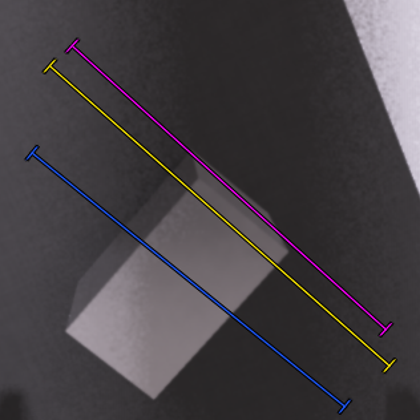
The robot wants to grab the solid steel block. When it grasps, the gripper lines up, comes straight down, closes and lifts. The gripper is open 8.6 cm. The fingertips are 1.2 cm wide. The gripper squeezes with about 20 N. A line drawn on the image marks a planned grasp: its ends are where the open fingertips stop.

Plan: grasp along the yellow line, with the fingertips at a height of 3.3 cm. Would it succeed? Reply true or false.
false
